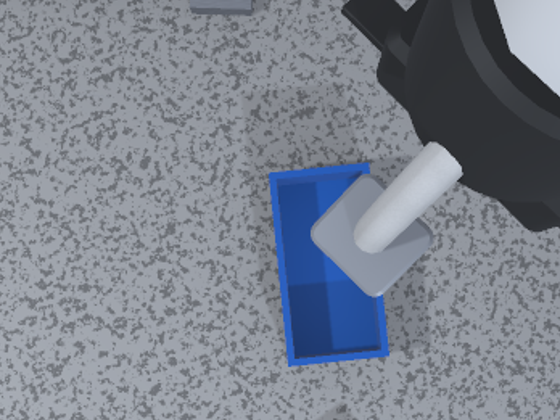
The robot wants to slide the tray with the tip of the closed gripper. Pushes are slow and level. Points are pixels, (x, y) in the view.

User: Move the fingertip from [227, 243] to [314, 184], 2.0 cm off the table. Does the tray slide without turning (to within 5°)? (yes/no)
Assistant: no

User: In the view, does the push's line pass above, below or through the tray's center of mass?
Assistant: Above it

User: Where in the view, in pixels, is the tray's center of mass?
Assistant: [327, 265]

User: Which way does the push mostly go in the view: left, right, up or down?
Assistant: right
